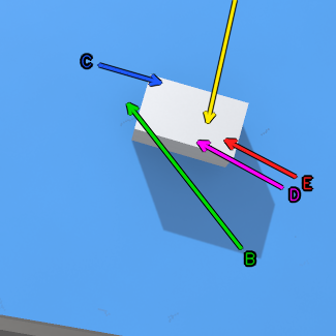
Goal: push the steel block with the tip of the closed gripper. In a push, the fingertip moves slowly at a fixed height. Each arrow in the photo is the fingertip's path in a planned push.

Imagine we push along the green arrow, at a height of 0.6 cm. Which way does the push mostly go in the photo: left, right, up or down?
up

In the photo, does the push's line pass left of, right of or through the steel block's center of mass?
Left of it

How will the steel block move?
It slides, and turns clockwise by about 25° (seen from above).
